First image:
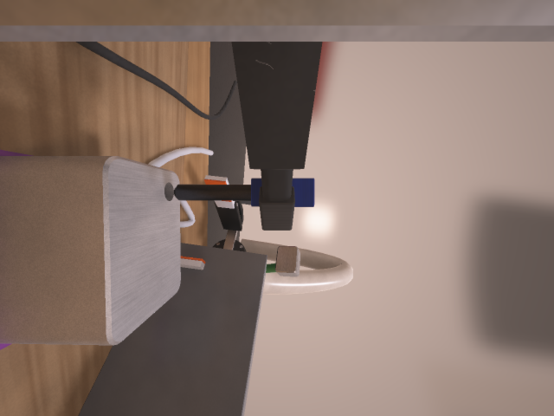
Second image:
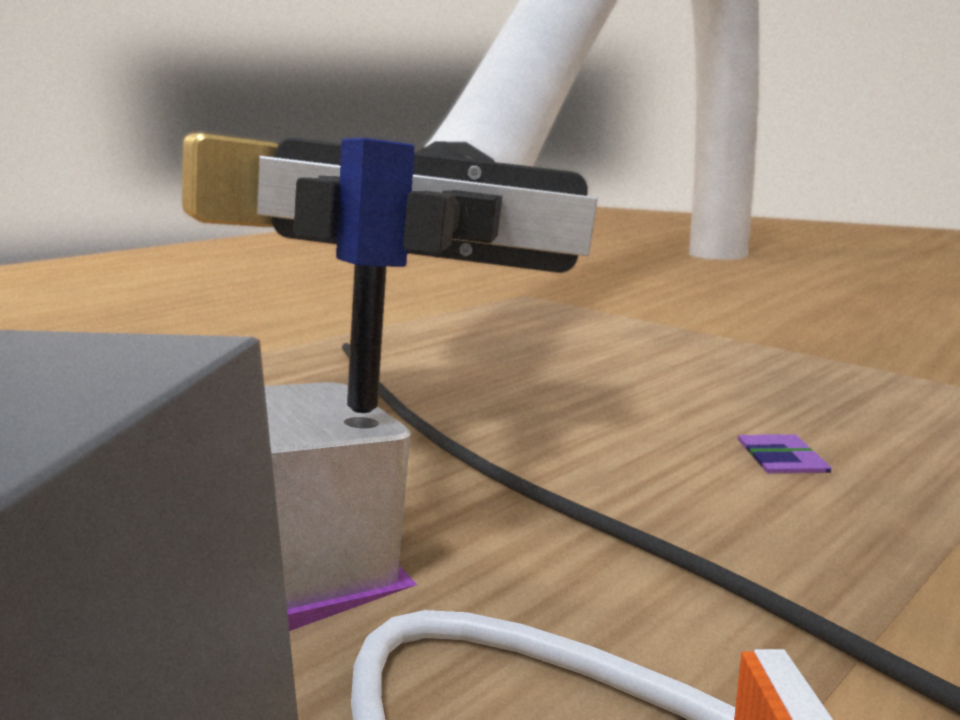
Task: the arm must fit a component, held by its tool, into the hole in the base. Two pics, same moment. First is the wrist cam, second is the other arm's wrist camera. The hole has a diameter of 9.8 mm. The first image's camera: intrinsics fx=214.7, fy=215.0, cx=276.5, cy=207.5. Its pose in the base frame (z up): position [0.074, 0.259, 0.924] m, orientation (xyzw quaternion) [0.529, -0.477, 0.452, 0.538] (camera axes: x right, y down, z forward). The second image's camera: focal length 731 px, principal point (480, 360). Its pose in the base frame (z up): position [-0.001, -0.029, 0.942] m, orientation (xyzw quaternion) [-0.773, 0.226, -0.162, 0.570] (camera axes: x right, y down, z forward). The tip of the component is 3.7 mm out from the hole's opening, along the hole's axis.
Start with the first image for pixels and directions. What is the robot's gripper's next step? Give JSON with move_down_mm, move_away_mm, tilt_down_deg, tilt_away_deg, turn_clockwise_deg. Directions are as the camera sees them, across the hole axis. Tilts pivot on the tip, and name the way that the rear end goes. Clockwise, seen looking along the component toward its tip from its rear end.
{"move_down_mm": -0.3, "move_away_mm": -0.3, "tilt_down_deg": 0, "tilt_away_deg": 1, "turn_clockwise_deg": 0}
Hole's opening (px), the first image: (169, 191)
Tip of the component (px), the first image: (176, 192)
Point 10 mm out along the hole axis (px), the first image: (188, 191)
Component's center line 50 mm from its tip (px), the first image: (271, 192)
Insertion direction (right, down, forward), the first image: [-1.00, 0.00, 0.02]
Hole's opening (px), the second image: (361, 422)
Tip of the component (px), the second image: (362, 410)
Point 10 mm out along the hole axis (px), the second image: (364, 387)
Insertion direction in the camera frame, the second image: [-0.10, 0.97, 0.23]
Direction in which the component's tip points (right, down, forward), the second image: [-0.09, 0.97, 0.21]
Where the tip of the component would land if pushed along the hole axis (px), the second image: (361, 423)
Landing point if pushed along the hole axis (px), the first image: (169, 192)
